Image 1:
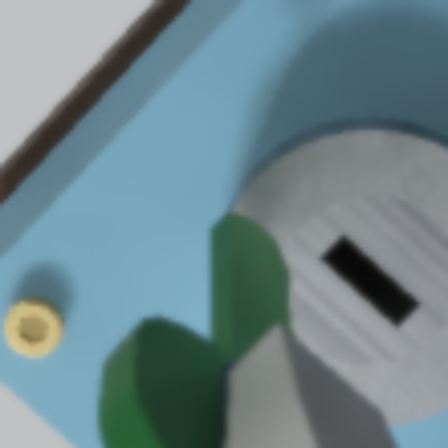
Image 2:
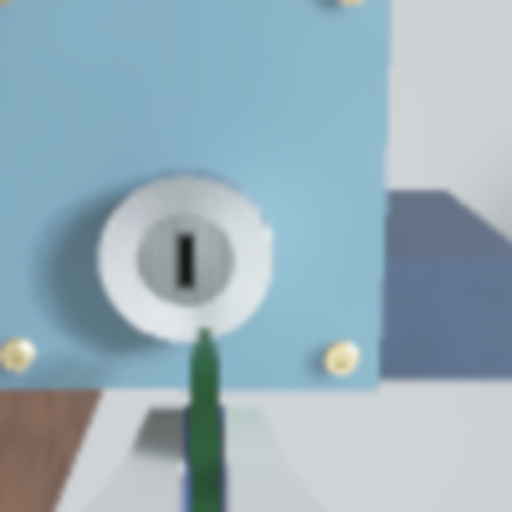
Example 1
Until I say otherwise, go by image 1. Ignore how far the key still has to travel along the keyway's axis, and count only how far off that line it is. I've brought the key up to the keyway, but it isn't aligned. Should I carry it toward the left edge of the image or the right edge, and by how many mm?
The right edge, 8.3 mm
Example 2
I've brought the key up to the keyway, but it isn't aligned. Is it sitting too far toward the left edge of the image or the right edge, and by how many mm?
The left edge, 8.3 mm
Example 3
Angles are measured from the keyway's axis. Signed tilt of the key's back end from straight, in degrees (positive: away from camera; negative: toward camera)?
+4°
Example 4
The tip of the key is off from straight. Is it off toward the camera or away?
toward
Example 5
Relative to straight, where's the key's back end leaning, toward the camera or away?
It's leaning away from the camera.
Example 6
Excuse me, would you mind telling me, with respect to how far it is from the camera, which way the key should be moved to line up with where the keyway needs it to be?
Farther from the camera
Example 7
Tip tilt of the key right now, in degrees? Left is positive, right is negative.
+2°
